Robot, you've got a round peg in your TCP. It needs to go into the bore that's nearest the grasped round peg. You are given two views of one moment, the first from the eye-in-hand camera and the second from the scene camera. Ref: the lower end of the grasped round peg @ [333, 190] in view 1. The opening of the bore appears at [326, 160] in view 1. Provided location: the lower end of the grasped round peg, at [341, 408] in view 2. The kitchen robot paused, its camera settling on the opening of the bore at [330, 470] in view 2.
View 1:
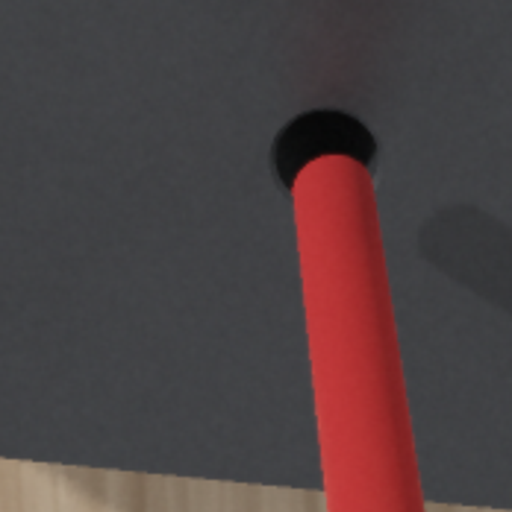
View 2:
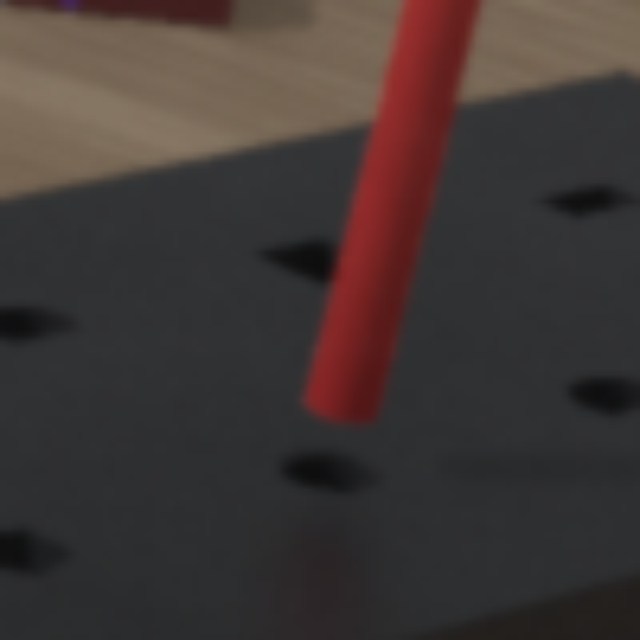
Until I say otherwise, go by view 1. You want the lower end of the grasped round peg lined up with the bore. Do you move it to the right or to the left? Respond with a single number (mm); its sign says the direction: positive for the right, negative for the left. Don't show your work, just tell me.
0

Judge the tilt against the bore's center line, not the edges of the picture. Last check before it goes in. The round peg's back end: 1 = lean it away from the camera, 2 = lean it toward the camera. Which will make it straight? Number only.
2

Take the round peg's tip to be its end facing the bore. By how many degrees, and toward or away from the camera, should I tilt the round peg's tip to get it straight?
6 degrees, away from the camera.
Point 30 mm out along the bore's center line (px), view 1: [328, 376]
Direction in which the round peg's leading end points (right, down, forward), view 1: [-0.07, -0.34, 0.94]
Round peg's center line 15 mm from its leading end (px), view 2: [389, 216]
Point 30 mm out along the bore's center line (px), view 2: [376, 75]
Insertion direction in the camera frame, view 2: [-0.12, 0.92, 0.37]
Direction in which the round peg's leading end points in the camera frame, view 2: [-0.24, 0.90, 0.38]
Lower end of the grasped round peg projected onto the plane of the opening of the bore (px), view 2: [334, 469]
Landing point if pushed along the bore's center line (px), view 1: [333, 160]

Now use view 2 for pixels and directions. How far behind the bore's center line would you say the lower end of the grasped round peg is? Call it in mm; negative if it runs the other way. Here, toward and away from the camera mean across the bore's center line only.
0
